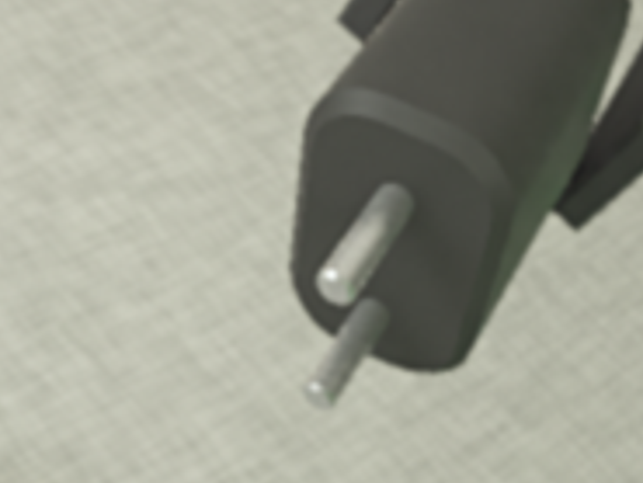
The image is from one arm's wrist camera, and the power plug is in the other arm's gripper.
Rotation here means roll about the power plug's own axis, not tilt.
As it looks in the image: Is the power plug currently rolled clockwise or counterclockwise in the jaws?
Counterclockwise

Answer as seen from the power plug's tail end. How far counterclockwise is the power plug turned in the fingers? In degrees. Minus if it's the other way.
-22
